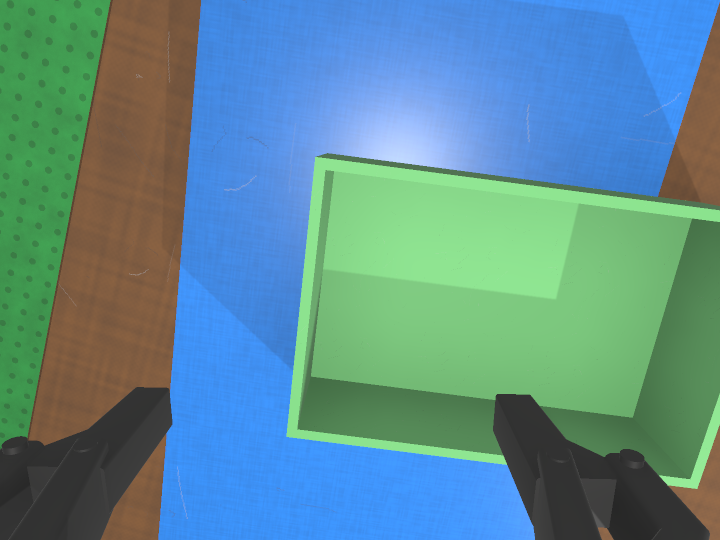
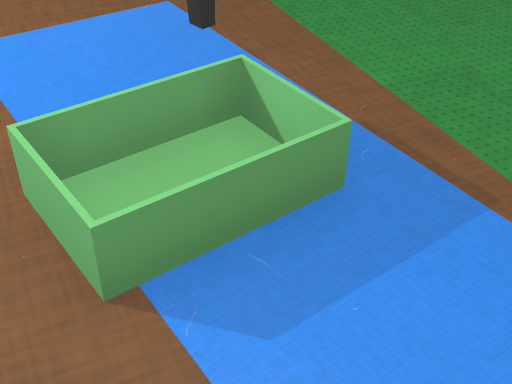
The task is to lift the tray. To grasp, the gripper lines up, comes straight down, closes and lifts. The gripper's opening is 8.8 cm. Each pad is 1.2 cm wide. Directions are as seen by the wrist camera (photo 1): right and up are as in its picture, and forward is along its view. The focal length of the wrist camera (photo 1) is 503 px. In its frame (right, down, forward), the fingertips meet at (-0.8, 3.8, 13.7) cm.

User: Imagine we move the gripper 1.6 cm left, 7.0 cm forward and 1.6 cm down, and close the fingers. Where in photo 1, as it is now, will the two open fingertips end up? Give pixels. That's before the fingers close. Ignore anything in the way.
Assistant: (195, 399) and (408, 404)

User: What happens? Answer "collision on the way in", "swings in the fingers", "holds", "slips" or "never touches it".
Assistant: holds

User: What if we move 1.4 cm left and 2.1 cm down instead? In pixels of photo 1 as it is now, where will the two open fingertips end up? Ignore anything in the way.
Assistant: (118, 483) and (440, 491)

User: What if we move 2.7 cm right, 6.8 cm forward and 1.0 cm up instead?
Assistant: (300, 338) and (517, 342)

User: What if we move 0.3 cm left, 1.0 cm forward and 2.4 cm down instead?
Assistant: (172, 479) and (474, 486)
